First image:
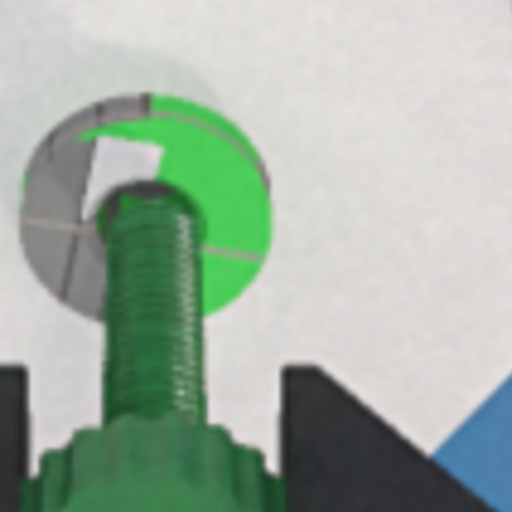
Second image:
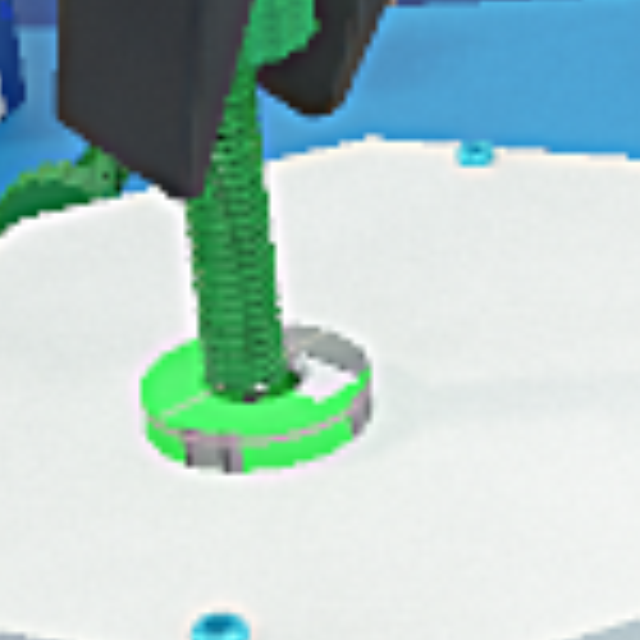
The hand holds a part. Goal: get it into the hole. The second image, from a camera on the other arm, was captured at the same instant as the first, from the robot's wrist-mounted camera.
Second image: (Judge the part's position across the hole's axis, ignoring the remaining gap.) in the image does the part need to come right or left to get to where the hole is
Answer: right
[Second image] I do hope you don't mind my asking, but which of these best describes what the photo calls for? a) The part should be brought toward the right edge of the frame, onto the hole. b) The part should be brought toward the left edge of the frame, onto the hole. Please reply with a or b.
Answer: a
